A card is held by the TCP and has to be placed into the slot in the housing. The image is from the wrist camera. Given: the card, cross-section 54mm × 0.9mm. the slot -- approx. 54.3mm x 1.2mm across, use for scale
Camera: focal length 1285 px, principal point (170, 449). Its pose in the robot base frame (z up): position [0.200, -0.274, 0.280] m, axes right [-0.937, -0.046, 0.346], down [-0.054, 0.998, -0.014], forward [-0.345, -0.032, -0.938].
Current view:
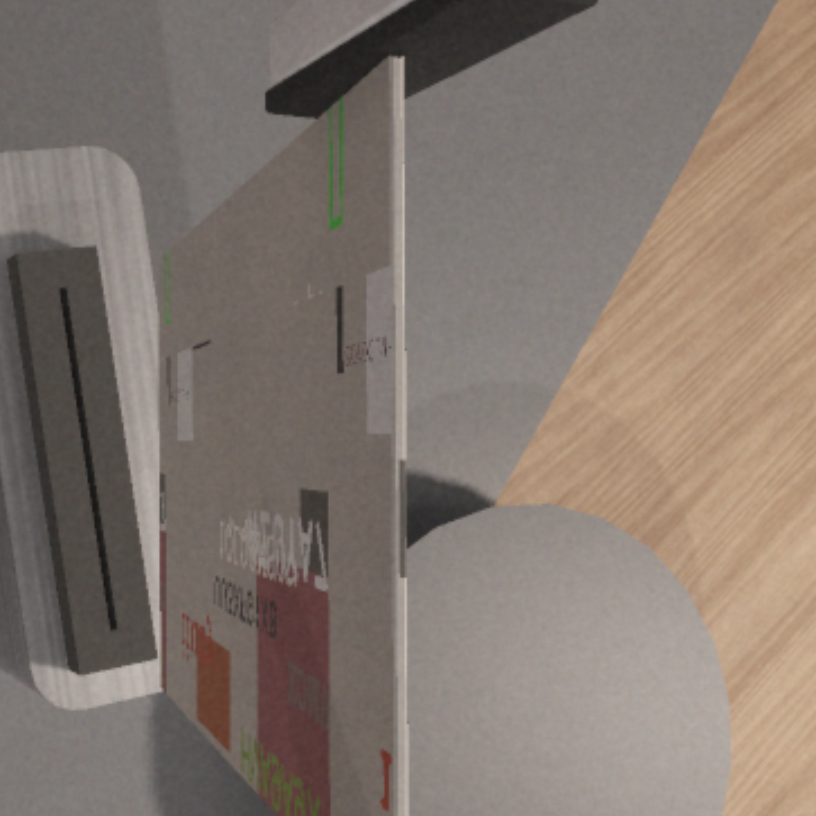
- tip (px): (162, 473)
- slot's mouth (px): (88, 459)
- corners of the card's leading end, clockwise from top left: (157, 271), (164, 271), (167, 675), (160, 676)
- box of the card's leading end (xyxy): [157, 271, 167, 676]
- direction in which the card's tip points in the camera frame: [-0.17, 0.00, 0.98]
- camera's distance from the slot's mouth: 20.1 cm
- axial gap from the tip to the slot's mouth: 40.1 mm
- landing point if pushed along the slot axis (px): (75, 472)
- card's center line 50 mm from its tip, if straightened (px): (351, 475)

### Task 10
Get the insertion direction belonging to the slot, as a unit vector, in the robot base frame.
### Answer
[0.00, 0.00, -1.00]

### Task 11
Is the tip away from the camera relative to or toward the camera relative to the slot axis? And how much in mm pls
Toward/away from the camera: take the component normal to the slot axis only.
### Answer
toward, 2.2 mm

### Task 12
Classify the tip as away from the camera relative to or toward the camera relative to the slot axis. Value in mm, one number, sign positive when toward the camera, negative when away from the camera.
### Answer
+2.2

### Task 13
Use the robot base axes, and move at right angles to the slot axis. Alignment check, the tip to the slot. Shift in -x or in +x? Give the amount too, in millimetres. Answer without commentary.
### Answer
-x, 2.1 mm

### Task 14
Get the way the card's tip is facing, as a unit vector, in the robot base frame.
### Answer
[-0.18, -0.02, -0.98]

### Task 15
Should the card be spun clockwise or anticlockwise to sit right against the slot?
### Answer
anticlockwise

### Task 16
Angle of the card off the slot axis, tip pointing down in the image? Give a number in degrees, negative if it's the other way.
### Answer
-1

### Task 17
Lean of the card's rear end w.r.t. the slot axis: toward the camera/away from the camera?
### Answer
toward

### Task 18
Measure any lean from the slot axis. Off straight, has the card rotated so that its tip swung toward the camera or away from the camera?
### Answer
Away from the camera
